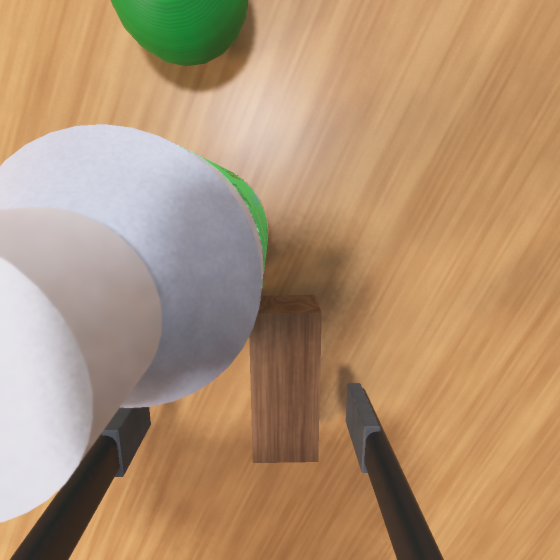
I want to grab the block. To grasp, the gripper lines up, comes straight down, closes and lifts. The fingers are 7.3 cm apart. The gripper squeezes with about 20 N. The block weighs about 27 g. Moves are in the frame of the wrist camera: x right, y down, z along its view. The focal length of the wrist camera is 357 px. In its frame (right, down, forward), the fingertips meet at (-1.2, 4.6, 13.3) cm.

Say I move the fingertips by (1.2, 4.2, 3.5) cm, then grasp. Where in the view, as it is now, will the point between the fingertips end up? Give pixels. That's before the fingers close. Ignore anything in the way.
(280, 466)

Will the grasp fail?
Yes
